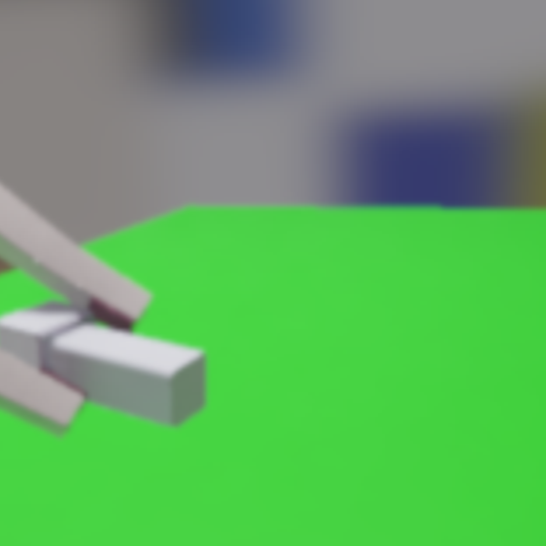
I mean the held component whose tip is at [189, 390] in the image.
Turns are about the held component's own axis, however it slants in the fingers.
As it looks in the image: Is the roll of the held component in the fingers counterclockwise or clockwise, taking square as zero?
Clockwise

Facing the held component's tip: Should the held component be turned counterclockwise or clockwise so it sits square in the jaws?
Counterclockwise

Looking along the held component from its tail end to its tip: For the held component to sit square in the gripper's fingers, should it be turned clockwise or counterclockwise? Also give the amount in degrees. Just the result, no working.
Clockwise, 31 degrees
